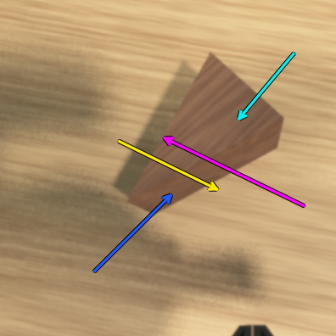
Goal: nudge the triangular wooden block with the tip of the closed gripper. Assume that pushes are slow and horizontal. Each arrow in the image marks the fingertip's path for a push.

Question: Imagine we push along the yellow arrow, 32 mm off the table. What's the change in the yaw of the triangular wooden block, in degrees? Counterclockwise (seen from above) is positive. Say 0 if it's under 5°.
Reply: 55
